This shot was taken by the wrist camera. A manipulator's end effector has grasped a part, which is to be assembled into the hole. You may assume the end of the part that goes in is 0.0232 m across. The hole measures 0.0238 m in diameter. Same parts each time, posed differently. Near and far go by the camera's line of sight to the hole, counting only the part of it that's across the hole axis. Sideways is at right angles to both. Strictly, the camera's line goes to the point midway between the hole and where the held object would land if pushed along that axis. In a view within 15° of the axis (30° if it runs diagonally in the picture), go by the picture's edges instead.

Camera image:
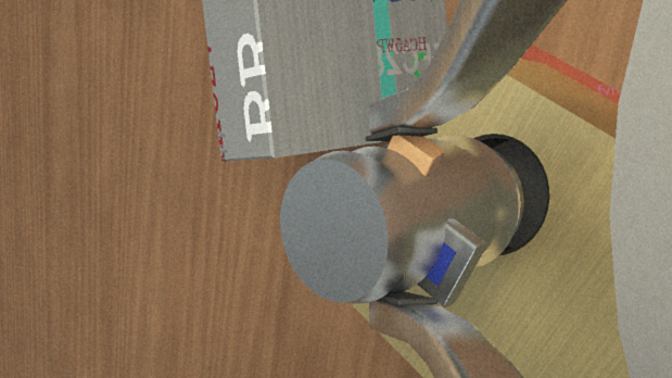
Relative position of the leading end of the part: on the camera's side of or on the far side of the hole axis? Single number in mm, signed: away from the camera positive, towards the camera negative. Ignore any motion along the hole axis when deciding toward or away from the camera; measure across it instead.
0
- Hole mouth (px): (490, 195)
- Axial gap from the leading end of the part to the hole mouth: 2 mm

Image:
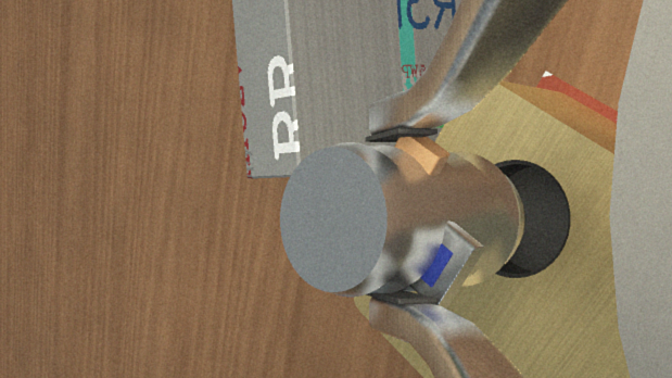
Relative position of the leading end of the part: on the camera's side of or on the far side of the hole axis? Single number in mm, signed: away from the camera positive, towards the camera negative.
0
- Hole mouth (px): (512, 218)
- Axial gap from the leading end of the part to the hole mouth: 10 mm

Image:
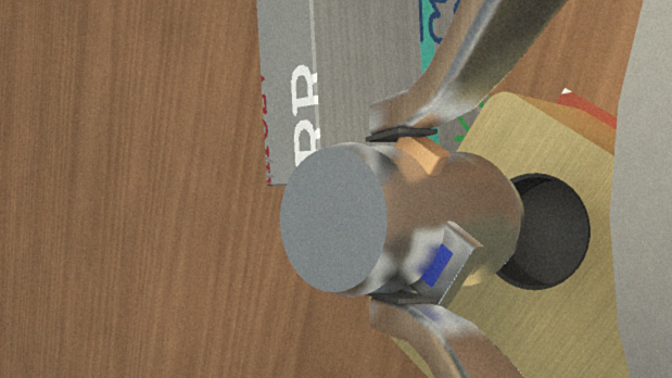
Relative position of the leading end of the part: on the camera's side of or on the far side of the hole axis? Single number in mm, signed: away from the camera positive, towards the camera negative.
2
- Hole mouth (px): (531, 231)
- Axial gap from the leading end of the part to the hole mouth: 15 mm

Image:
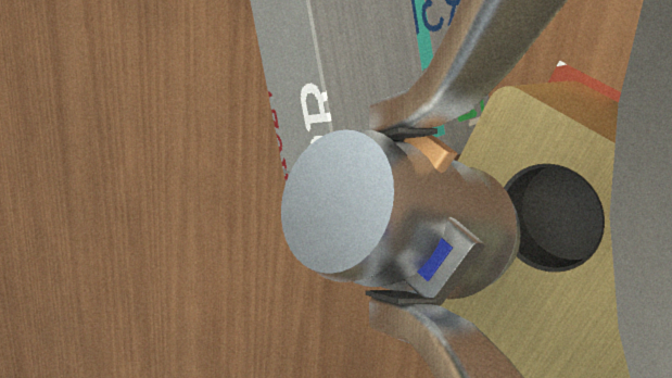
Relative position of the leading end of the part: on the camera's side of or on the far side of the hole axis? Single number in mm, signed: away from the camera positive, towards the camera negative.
0
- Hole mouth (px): (547, 218)
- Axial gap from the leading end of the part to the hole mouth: 28 mm

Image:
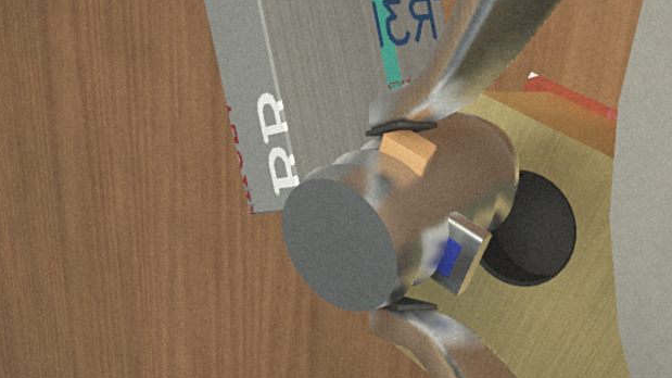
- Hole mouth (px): (517, 228)
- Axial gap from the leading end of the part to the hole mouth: 12 mm

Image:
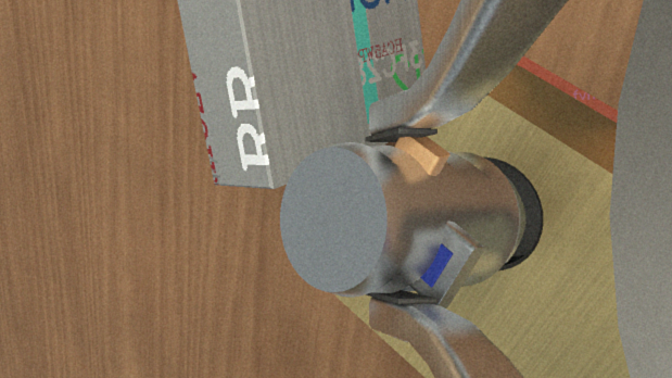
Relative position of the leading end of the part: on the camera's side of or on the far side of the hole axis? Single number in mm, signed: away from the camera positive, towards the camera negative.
-4
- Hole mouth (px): (484, 214)
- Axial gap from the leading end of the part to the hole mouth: 8 mm

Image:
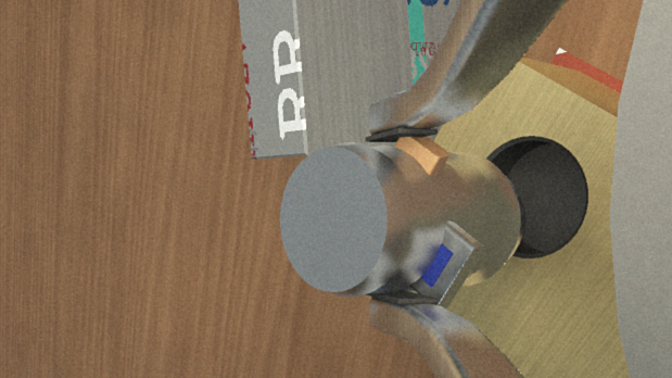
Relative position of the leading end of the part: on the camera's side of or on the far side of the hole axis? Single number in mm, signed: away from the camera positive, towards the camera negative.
5
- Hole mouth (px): (526, 197)
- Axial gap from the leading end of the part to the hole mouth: 7 mm

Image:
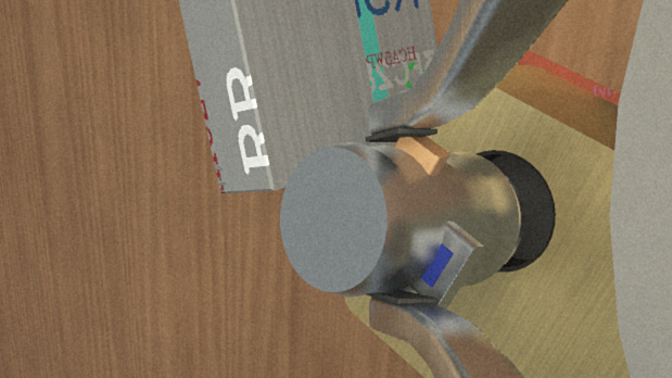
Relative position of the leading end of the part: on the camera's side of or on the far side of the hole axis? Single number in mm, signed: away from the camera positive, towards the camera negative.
2
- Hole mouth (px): (495, 211)
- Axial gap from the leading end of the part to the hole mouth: 1 mm
